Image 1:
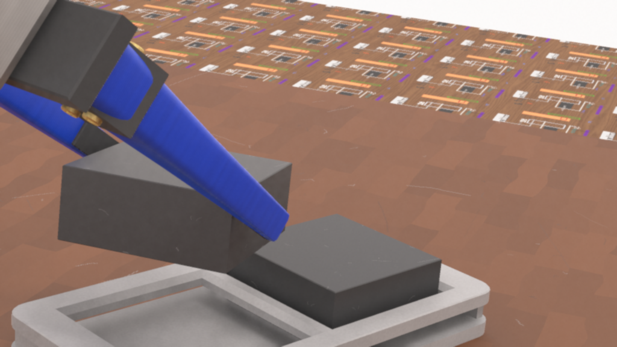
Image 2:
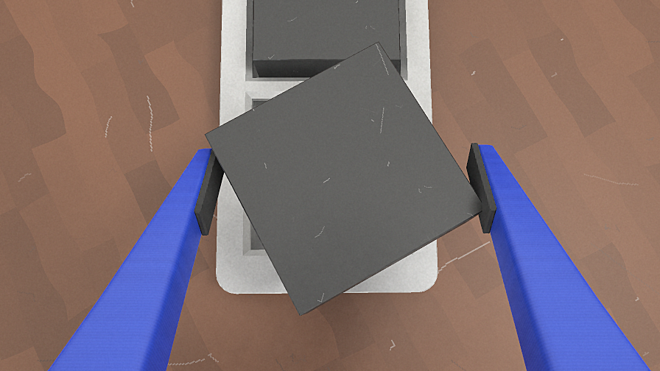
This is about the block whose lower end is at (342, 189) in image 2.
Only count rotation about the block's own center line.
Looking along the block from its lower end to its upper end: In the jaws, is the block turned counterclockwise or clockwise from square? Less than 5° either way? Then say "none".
Clockwise
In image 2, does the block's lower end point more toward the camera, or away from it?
Away
